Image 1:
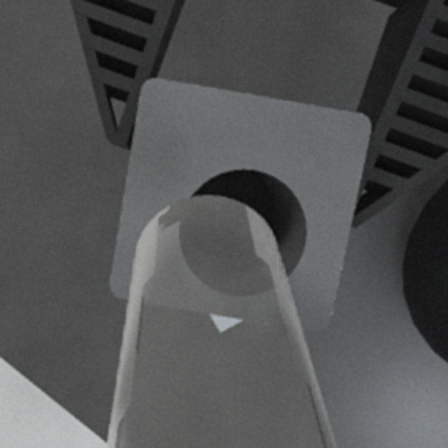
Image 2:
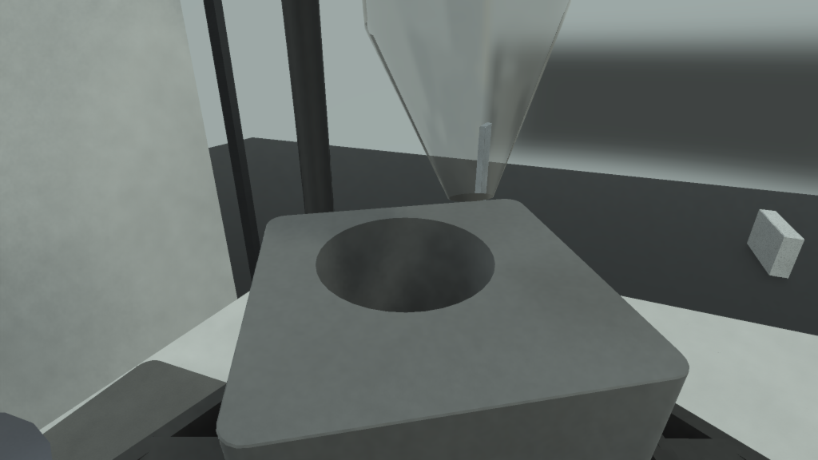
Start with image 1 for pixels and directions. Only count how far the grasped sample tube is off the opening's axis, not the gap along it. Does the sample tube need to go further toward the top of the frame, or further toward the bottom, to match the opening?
Further toward the bottom
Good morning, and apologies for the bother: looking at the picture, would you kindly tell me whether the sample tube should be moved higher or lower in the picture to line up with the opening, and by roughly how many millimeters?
Lower, by 2.9 mm
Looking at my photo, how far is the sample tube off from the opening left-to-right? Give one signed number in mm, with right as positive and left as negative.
-7.2 mm
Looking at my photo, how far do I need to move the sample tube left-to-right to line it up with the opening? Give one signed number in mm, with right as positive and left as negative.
+7.2 mm
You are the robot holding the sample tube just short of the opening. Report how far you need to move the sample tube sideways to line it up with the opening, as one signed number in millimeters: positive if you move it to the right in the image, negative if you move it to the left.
+7.2 mm
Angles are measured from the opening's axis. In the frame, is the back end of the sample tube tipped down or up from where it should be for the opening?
down
